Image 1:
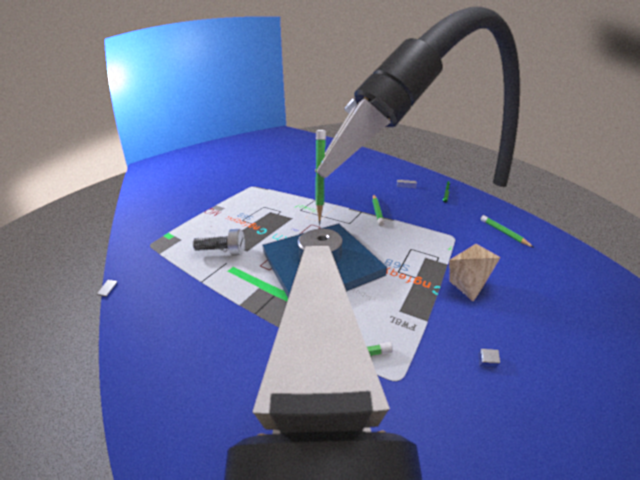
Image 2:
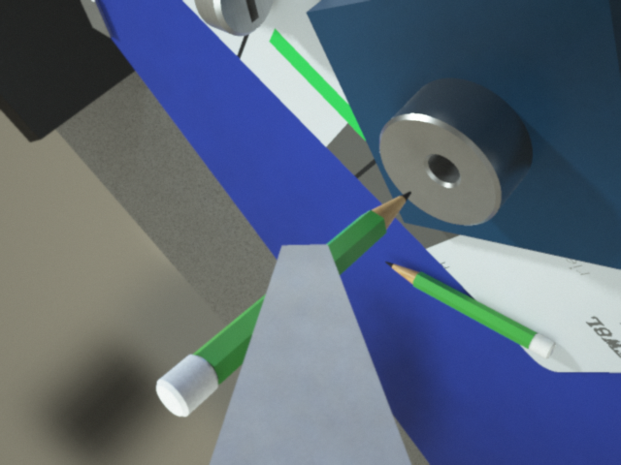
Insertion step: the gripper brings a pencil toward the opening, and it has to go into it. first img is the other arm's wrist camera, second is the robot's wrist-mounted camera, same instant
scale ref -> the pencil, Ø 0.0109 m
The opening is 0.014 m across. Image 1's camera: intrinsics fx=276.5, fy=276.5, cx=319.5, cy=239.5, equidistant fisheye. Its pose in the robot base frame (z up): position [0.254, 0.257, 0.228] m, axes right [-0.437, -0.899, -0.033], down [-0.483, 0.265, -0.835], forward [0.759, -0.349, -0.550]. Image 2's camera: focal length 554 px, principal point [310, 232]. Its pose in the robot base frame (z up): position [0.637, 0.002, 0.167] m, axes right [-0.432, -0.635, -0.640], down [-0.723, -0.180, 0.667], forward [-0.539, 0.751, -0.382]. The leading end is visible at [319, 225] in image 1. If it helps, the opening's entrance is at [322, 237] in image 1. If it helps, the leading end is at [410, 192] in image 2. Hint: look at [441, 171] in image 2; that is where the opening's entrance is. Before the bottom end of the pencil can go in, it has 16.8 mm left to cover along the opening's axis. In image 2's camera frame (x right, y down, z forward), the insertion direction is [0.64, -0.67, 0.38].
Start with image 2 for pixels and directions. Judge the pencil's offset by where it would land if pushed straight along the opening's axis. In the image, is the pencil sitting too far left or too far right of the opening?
Left

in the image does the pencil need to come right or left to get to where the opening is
right

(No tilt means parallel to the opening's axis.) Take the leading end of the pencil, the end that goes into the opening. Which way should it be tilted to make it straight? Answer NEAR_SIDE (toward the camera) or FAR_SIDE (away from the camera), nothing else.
NEAR_SIDE

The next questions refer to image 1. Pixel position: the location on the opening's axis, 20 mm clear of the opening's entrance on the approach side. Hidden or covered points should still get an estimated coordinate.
[321, 223]

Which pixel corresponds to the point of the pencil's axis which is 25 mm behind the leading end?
[319, 205]

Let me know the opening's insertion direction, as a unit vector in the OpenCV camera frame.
[0.03, 0.83, 0.55]

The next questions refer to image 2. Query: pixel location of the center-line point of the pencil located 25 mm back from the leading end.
[373, 223]

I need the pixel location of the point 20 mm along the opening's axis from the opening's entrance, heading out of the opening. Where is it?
[411, 205]

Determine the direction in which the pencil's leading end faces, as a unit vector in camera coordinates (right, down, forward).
[0.61, -0.47, 0.64]

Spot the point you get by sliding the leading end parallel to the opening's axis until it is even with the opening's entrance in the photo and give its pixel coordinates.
[435, 164]

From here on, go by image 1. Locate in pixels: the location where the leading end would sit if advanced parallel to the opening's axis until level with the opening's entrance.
[320, 236]

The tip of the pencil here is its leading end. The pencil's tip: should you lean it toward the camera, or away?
away

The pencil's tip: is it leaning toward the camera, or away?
toward
